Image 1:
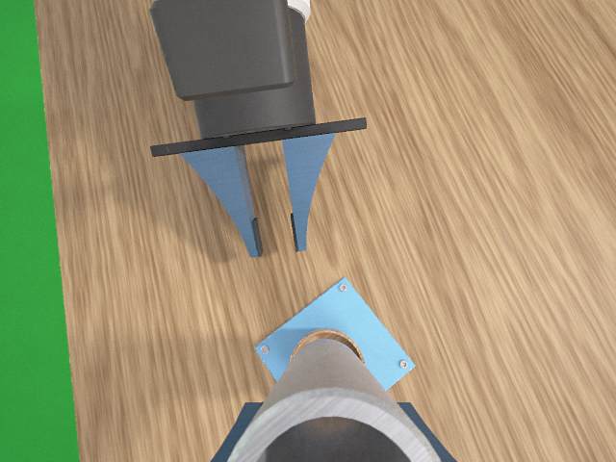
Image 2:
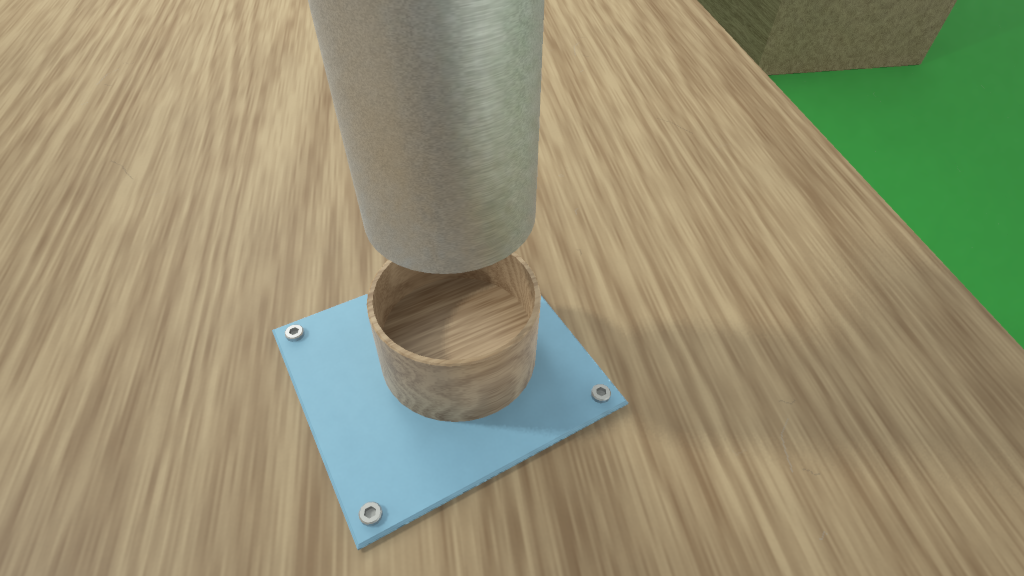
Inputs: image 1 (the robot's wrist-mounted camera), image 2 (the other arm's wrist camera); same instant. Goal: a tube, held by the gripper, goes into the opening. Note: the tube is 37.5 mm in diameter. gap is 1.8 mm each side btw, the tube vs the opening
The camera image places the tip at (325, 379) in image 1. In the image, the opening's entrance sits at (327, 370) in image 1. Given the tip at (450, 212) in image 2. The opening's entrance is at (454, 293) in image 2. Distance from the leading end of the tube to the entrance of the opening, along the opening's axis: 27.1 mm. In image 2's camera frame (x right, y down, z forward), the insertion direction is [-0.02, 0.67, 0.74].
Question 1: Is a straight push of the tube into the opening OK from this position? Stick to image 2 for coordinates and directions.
Yes. It's lined up and straight, so push it straight in.
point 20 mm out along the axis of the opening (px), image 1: (326, 376)
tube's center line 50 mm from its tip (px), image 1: (327, 408)
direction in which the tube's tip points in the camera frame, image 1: [0.04, 0.25, 0.97]
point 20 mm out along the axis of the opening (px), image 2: (450, 235)
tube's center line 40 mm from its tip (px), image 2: (432, 29)
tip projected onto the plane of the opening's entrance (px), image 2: (456, 294)
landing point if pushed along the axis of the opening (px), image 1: (326, 369)
